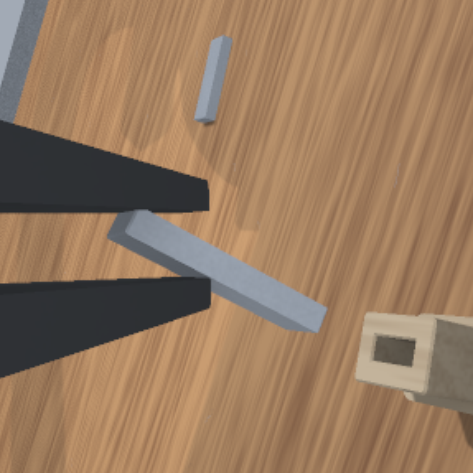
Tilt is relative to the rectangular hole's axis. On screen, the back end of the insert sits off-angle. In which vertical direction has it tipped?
Up
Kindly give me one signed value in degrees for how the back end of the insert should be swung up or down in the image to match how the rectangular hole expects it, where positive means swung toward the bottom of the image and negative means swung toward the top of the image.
+14°
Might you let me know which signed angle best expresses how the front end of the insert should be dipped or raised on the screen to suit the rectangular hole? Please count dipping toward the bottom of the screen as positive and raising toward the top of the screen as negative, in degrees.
-14°
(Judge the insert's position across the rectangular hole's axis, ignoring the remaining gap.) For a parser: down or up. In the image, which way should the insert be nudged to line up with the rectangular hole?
down
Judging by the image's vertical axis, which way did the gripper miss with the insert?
Up
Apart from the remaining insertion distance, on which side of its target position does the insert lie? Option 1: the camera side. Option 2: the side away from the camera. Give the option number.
1
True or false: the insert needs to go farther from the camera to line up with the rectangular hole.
True
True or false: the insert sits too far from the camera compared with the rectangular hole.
False
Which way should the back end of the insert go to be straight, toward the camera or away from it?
Toward the camera, by 6°.
